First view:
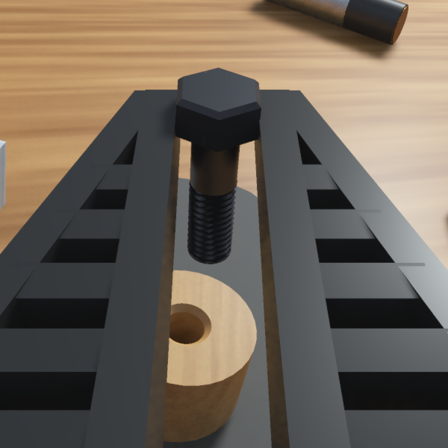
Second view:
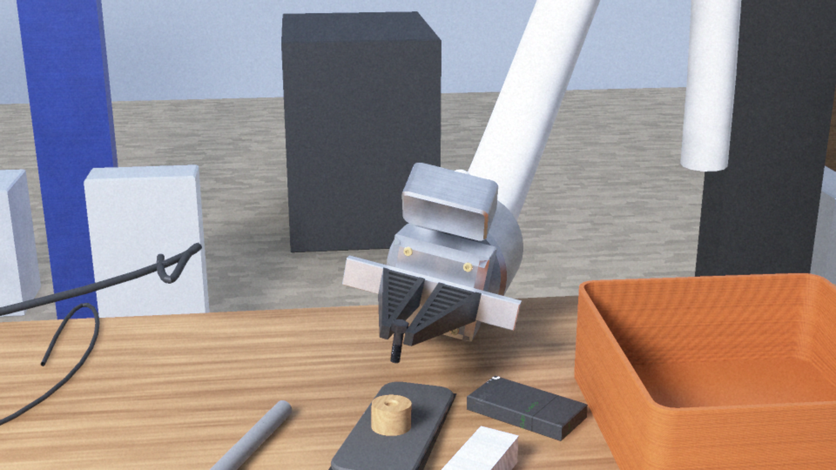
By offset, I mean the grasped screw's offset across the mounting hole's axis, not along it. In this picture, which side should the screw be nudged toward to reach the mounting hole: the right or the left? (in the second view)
It should be nudged toward the left.
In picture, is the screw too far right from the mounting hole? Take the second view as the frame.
Yes
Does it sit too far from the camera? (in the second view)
Yes.
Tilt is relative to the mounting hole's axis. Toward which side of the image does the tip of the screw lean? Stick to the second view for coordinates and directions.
Left
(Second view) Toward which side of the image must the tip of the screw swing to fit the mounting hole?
Right
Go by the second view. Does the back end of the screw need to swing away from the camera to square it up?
Yes
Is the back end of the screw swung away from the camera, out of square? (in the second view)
No
